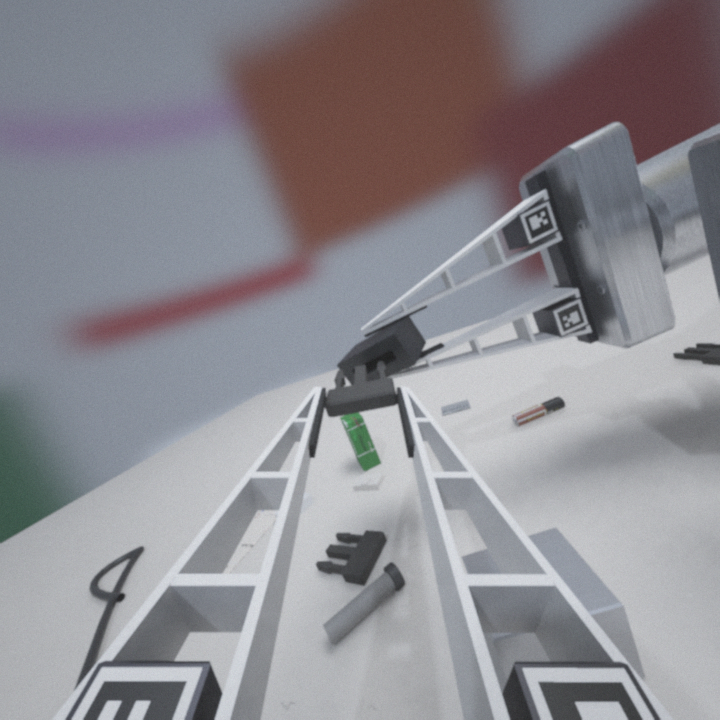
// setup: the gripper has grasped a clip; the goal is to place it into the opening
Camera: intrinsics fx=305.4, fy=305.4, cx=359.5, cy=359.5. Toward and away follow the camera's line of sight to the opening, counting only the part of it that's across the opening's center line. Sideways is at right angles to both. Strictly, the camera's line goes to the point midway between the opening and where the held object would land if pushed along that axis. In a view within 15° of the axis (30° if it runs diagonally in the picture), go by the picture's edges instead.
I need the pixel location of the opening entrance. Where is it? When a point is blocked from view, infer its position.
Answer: (373, 365)
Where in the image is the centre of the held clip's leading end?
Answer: (361, 369)
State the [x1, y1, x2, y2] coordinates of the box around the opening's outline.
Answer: [351, 349, 397, 378]
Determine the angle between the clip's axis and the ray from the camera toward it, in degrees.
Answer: 26.0°
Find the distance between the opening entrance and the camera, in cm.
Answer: 17.0 cm
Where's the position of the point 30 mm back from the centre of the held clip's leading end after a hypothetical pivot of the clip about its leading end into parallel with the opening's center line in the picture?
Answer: (336, 400)
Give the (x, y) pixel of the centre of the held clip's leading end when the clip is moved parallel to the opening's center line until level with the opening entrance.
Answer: (364, 364)
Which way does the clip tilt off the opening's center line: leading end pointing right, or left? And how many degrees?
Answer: Left, 15.9°
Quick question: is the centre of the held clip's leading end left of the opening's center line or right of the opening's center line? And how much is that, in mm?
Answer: Left, 4 mm
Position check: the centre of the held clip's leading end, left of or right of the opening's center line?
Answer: Left
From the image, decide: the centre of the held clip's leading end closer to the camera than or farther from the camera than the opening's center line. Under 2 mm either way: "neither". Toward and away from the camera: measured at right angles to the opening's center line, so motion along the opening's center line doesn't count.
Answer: Farther
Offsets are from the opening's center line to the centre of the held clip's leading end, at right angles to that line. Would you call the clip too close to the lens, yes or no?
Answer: No
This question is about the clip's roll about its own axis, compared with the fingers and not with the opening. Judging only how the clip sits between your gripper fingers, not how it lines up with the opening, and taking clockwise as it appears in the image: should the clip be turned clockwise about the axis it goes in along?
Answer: Yes
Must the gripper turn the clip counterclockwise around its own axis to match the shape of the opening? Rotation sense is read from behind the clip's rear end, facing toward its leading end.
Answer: Yes
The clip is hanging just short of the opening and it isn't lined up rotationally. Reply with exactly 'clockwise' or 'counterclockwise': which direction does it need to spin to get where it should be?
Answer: counterclockwise
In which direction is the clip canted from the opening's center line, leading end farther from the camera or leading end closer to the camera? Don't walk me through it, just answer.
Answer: Farther
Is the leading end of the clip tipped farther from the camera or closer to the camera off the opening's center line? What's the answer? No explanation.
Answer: Farther
